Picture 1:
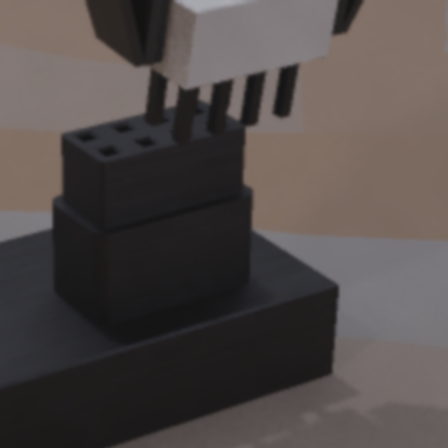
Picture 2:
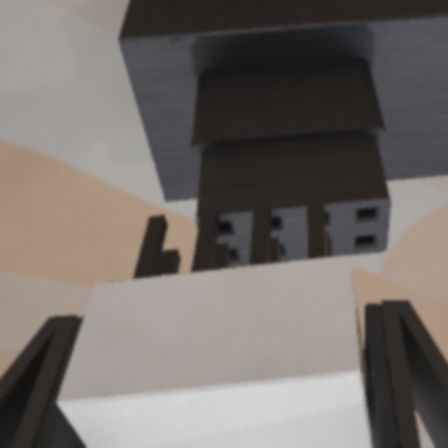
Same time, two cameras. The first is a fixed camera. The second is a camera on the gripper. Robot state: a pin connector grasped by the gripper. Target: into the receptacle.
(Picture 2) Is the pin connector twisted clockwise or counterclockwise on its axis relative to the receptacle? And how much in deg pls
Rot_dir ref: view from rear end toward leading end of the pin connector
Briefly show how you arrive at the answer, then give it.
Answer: Across its leading end, its midline runs from x=158, y=238 to x=326, y=219
Matched to the receptacle, that would run from x=156, y=232 to x=327, y=224
So it's rolled about 6° counterclockwise
=> Counterclockwise, 6 degrees
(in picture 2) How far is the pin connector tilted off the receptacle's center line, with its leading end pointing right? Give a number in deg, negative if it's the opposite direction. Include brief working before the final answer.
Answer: Leading end at x=241, y=228
20 mm back along its center line: x=228, y=369
If it were straight, that would be at x=240, y=376
The difference has a component of 10.5 px left
At about 8.15 px/mm, that's 10.5 / 8.15 = 1.3 mm
Its rear end leans asin(1.3 / 20) = 4° that way, so its leading end points right
=> 4
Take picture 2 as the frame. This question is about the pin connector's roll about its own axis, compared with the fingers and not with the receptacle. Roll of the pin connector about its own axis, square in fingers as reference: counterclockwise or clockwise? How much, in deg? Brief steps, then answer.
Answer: Across its leading end, its midline runs from x=158, y=238 to x=326, y=219
Square in the fingers, that would run from x=156, y=232 to x=327, y=224
So it's rolled about 6° counterclockwise
=> Counterclockwise, 6 degrees
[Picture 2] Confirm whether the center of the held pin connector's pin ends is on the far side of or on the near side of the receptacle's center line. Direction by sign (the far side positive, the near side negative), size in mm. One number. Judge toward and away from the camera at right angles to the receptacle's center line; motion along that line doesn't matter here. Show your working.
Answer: Picture 2: leading end at x=241, y=228, receptacle at x=296, y=235
Picture 1: leading end at x=217, y=118, receptacle at x=153, y=129
Let g be the gap along the axis, d the offset away from picture 2's camera, and s the offset to the right in picture 2
s ≈ -8.7 mm
In picture 2 it looks -1.7 mm out along the axis: 0.85 g + 0.52 d + 0.03 s = -1.7
In picture 1 it looks 11.7 mm across the axis (right is positive): -0.5 d - 0.87 s = 11.7
Solving: g = 3.4 mm, d = -8.3 mm
=> -8.3
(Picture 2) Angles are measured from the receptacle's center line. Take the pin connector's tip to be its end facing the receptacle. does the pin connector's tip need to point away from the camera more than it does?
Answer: no
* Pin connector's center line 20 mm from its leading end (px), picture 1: x=233, y=13
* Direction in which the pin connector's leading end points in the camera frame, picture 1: [-0.08, 0.78, 0.62]
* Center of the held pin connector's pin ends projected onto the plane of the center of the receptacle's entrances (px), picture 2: x=242, y=209
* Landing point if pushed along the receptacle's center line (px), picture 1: x=217, y=136
